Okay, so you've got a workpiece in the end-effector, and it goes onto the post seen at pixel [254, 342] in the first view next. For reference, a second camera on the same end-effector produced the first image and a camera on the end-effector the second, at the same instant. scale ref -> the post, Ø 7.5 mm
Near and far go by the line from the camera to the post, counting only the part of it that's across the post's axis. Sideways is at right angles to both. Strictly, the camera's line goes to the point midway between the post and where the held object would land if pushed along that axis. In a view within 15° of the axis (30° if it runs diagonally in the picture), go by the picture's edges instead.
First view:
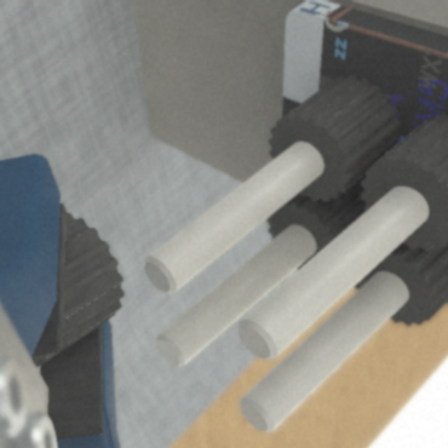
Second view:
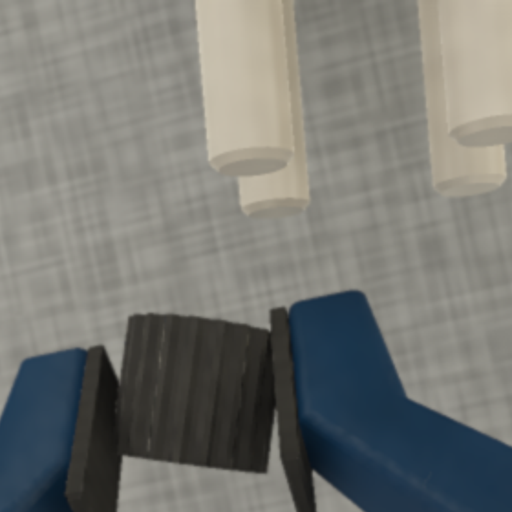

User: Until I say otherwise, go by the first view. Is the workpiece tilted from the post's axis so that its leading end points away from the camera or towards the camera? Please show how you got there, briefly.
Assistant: If it were straight, the workpiece would be seen about 69° from end-on
It's seen about 57° from end-on
Its tail end leans 69 - 57 = 12° towards the camera, so its leading end points away from the camera
=> away
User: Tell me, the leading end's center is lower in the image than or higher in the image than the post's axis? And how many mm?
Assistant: higher, 25.3 mm
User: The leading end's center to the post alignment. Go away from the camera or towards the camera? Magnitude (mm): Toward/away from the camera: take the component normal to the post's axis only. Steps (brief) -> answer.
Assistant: The first view: leading end at [81, 266], post at [254, 342]
The second view: leading end at [206, 328], post at [252, 167]
Let g be the gap along the axis, d the offset away from the first view's camera, and s the offset downward in the first view
s ≈ -25.3 mm
In the first view it looks 11.3 mm out along the axis: 0.88 g + 0.47 d + 0.06 s = 11.3
In the second view it looks -6.8 mm across the axis (right is positive): 0.88 d + 0.47 s = -6.8
Solving: g = 11.5 mm, d = 5.8 mm
=> towards, 5.8 mm
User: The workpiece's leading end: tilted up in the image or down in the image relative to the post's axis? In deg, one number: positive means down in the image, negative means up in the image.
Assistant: 3
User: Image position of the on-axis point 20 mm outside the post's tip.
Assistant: [158, 427]
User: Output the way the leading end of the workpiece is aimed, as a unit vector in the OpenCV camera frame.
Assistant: [0.71, -0.45, 0.54]
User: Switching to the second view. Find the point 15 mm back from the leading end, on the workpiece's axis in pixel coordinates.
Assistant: [189, 457]
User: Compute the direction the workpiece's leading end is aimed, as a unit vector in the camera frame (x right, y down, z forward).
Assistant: [0.13, -0.99, 0.03]
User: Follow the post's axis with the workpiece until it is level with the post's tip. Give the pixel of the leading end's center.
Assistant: [198, 228]
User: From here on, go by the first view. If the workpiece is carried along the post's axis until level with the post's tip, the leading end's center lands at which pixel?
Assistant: [135, 227]
